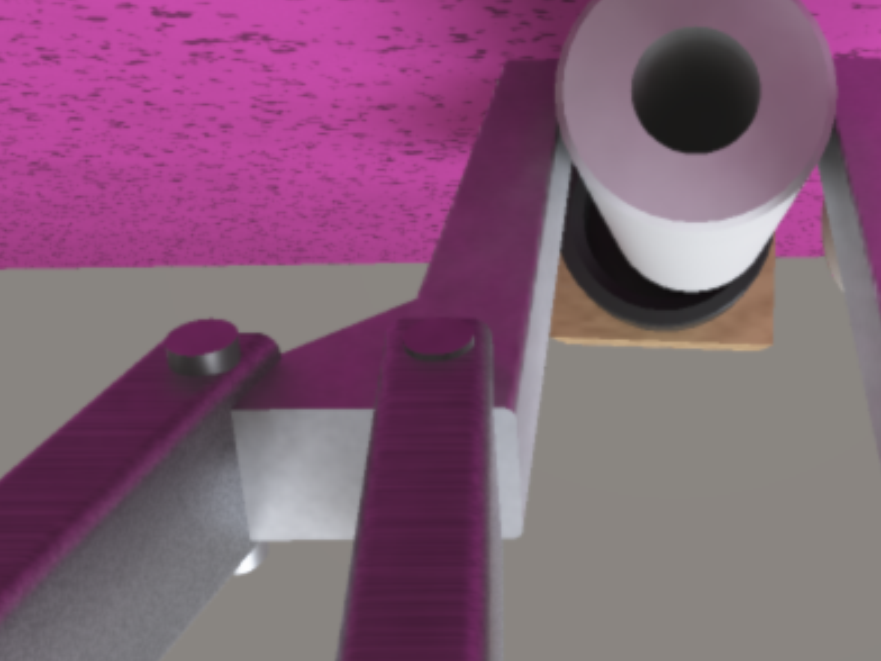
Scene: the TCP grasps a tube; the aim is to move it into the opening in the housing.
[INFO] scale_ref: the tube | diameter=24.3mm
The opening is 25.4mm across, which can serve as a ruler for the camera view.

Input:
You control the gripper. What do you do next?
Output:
Move the tube 4.0 mm left. Then guide it straight in.
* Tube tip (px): (691, 211)
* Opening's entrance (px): (664, 215)
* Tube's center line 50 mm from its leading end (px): (692, 169)
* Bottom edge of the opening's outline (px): (664, 297)
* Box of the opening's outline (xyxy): [583, 135, 746, 297]
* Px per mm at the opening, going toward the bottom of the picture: 6.4
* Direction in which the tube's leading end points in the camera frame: [0.01, 0.13, 0.99]
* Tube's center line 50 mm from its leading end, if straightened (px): (696, 165)
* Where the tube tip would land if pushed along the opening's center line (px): (690, 213)
